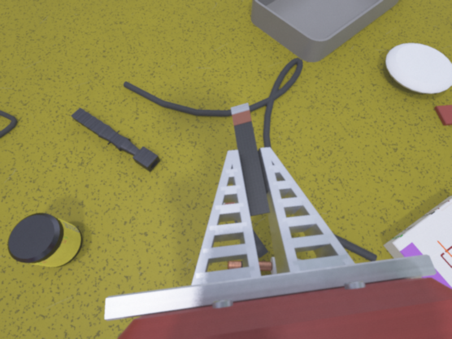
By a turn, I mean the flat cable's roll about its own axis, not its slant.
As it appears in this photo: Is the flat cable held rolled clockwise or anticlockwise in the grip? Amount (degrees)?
Anticlockwise, 18 deg
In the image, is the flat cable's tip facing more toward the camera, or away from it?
Away
